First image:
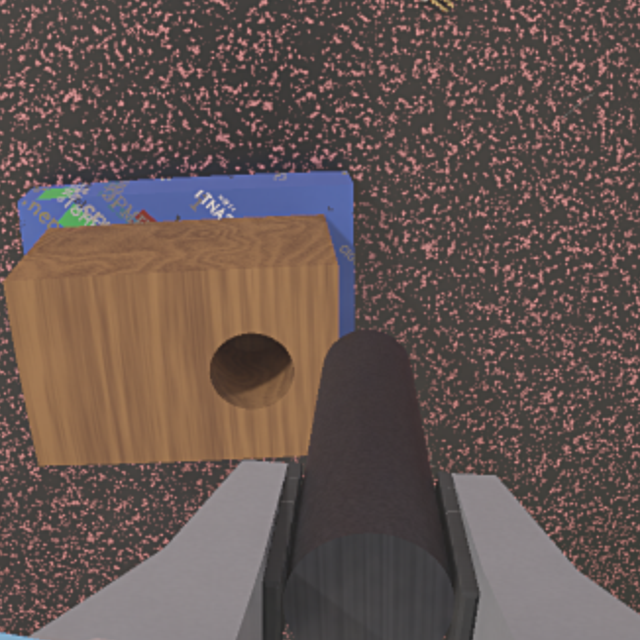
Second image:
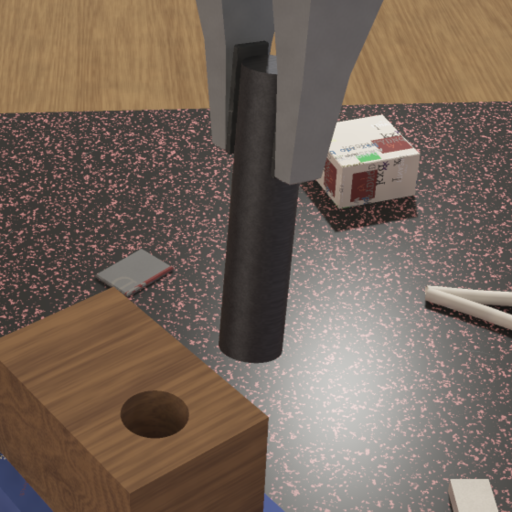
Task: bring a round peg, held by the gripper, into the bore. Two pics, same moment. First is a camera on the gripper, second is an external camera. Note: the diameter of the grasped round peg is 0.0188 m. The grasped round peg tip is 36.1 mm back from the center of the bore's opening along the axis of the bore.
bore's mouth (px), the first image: (251, 372)
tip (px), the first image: (367, 372)
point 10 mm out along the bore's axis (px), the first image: (251, 390)
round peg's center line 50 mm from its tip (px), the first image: (367, 471)
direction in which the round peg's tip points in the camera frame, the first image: [-0.01, -0.24, 0.97]
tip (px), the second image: (250, 347)
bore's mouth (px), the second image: (154, 413)
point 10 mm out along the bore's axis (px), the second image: (154, 390)
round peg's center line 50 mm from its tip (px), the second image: (264, 189)
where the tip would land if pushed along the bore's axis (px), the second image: (246, 437)
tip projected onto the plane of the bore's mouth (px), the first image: (349, 308)

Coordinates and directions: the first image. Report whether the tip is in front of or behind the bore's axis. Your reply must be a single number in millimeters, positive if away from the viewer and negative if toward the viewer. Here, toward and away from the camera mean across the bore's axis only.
-14.6

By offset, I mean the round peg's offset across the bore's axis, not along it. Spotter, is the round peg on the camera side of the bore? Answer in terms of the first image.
Yes

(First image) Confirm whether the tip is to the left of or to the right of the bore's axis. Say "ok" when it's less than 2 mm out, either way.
right

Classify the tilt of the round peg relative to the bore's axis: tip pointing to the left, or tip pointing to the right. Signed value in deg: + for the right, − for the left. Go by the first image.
+6.2

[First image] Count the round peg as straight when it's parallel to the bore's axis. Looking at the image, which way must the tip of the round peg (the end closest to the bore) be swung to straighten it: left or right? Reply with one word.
left

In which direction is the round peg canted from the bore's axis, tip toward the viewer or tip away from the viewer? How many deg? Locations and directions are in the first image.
away, 9.9°

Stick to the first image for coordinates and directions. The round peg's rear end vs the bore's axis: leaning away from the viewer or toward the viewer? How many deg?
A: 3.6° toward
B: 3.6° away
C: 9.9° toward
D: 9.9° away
C
